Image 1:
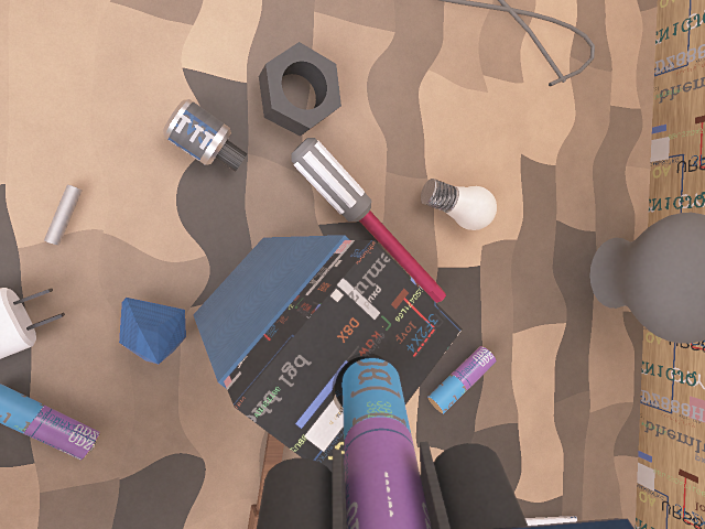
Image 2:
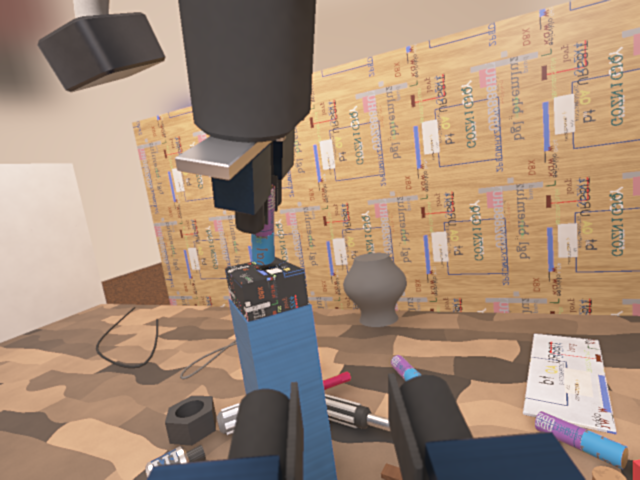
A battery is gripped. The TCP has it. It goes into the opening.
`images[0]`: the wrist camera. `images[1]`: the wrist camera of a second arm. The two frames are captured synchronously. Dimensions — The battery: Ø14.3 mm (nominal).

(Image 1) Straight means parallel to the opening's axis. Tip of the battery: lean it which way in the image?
Left
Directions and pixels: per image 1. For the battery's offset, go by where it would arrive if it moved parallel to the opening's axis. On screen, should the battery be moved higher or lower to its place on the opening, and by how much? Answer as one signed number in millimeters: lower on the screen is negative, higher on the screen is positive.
-2.9 mm
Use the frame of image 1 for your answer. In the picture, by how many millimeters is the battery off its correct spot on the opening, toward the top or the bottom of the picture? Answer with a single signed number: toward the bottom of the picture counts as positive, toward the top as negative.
-2.9 mm
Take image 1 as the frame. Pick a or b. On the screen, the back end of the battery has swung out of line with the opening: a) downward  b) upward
a
